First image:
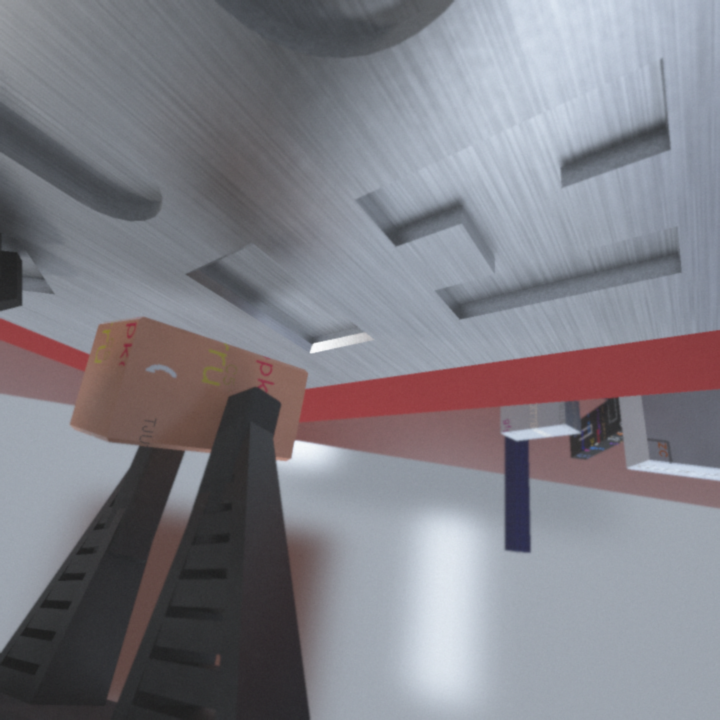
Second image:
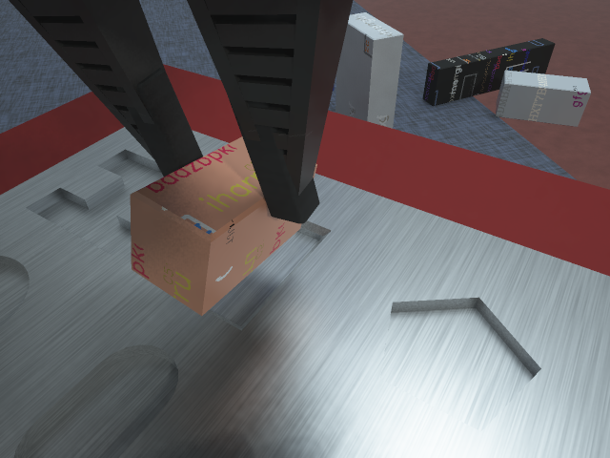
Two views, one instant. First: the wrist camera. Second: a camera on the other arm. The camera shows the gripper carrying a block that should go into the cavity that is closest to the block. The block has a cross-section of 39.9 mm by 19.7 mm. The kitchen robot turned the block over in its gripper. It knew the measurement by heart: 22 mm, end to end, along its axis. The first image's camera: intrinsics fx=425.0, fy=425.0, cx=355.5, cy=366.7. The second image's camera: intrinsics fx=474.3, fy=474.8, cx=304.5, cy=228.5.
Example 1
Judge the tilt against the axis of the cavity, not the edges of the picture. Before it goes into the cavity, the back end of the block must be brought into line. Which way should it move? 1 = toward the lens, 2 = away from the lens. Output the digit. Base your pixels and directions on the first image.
1
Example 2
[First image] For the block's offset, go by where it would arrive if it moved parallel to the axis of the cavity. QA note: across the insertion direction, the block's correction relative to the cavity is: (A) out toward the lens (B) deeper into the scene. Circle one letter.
B
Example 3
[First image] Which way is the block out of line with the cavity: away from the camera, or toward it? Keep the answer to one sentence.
It is out of line toward the camera.
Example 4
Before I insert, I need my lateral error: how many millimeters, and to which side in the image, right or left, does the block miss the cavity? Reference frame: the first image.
14.0 mm, left
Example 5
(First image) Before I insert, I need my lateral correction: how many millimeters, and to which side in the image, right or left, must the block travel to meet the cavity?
14.0 mm, right
